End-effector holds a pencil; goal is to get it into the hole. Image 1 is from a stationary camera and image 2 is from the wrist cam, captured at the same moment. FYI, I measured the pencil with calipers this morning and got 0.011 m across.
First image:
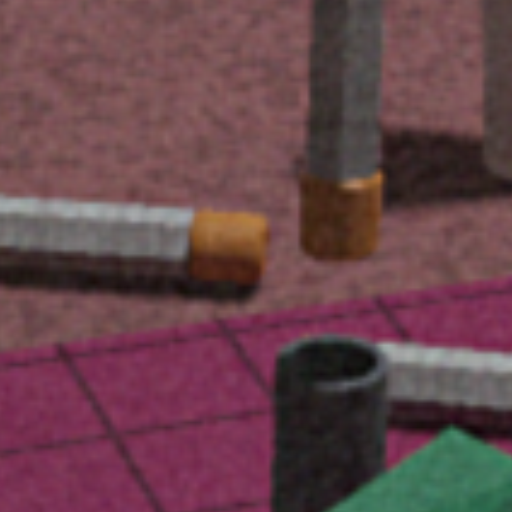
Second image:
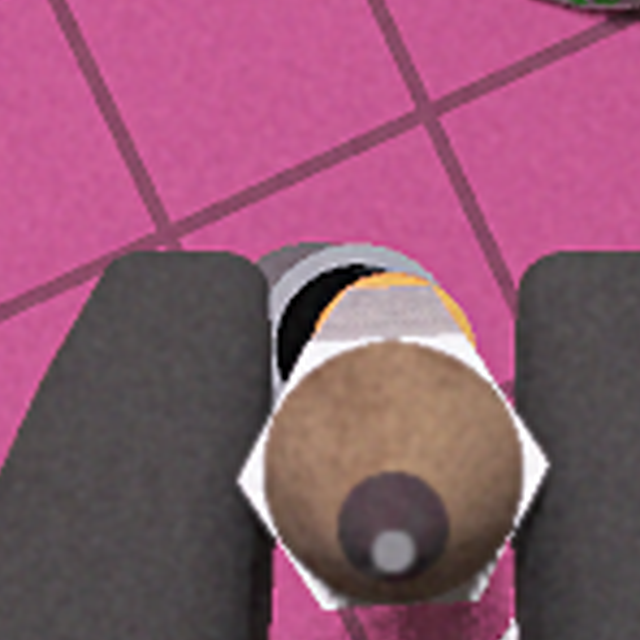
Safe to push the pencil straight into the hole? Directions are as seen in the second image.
Not yet. Swing the pencil's back end 7 degrees right, pivoting on its leading end. Shift the pencil 1 mm left. Then slide it straight in.

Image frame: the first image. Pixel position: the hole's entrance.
[332, 361]

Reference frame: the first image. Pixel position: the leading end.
[338, 252]

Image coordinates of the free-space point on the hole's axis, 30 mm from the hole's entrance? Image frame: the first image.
[338, 164]

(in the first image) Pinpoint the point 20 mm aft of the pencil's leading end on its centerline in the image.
[344, 112]

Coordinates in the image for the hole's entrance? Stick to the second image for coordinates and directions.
[357, 347]

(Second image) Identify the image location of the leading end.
[393, 350]

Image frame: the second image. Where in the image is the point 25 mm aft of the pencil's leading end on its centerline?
[393, 368]

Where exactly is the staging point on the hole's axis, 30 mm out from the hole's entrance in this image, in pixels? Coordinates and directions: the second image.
[407, 365]

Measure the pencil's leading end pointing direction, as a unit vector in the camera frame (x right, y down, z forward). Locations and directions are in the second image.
[0.00, -0.07, 1.00]

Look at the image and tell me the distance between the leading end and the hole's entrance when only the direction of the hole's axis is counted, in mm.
17

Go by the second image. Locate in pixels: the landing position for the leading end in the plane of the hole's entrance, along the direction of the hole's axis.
[366, 341]

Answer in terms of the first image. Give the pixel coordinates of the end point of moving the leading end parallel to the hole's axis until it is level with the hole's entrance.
[335, 363]
